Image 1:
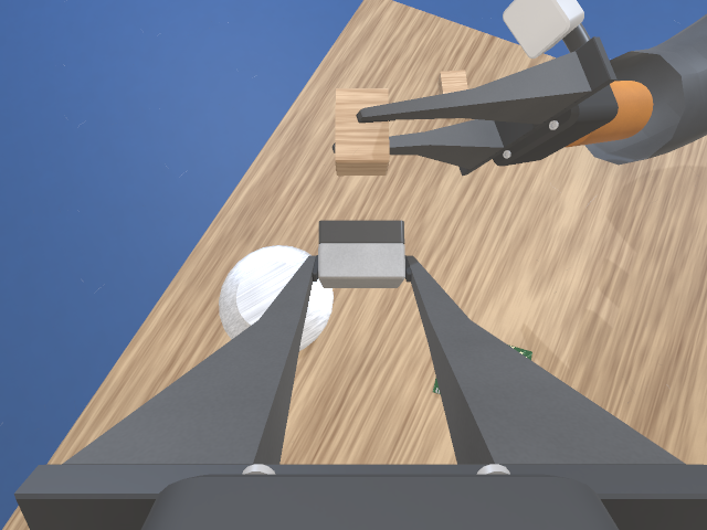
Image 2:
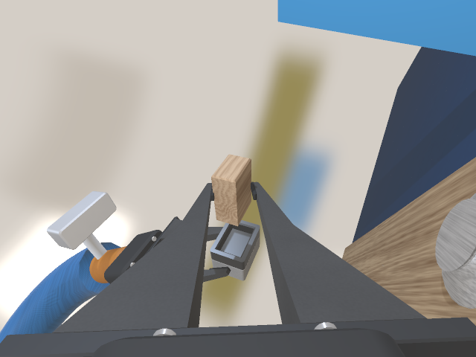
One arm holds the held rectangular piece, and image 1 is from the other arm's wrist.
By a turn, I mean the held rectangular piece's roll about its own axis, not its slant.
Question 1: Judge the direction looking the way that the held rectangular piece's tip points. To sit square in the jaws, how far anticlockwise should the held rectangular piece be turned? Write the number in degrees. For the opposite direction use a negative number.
25
